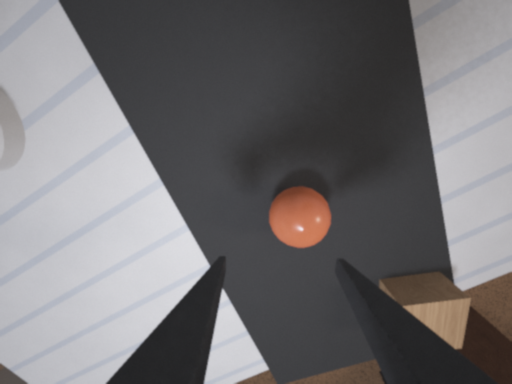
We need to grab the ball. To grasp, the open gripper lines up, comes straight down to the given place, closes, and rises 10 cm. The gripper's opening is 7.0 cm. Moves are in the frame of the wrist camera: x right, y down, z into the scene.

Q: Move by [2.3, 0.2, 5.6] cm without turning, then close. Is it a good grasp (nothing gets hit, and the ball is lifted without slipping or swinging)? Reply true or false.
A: false
